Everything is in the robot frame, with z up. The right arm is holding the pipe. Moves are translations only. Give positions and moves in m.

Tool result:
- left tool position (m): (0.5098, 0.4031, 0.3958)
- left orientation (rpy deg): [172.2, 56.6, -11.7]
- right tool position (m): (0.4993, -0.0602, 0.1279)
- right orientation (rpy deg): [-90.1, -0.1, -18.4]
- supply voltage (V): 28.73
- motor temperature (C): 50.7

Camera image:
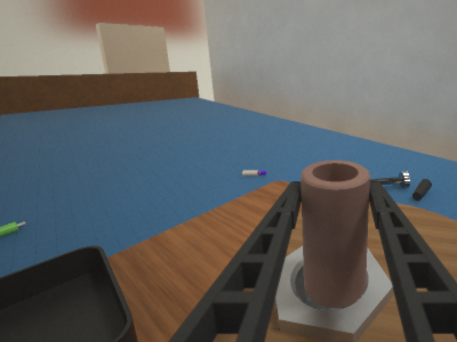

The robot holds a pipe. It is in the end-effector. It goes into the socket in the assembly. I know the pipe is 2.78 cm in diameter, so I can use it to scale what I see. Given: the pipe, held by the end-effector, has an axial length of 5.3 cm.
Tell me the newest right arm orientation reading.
[-90.1, -0.1, -18.4]

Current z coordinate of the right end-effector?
0.1279 m
